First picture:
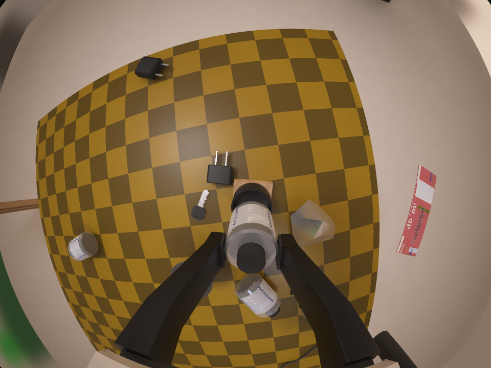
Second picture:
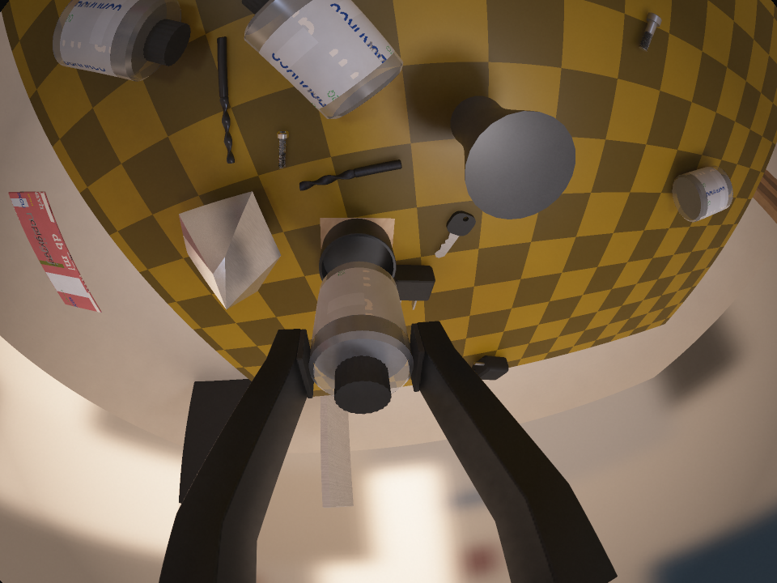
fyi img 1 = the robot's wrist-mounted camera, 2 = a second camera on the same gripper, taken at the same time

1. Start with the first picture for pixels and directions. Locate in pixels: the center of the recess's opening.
(251, 208)
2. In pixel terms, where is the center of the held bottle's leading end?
(251, 219)
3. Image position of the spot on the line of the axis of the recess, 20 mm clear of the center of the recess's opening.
(251, 216)
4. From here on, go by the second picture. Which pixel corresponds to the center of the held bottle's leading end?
(358, 294)
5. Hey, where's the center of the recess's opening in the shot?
(357, 269)
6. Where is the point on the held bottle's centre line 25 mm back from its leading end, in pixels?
(359, 324)
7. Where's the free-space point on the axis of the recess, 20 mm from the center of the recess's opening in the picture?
(358, 287)
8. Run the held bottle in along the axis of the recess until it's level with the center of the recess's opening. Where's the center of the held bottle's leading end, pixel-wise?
(357, 269)
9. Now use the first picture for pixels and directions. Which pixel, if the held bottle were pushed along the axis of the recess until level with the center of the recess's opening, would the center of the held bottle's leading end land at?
(251, 208)
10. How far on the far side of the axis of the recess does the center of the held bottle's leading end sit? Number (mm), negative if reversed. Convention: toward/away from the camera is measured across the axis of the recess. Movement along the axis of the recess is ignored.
0.1
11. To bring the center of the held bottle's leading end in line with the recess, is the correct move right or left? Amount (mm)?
0.3 mm left
